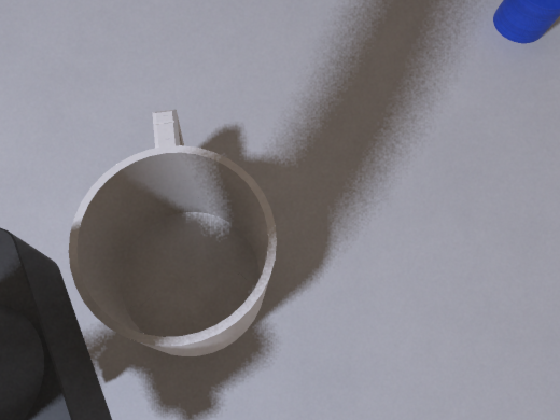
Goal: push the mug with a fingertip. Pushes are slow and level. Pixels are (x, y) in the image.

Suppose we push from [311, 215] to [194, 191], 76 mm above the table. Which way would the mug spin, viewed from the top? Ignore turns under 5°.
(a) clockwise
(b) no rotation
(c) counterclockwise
c
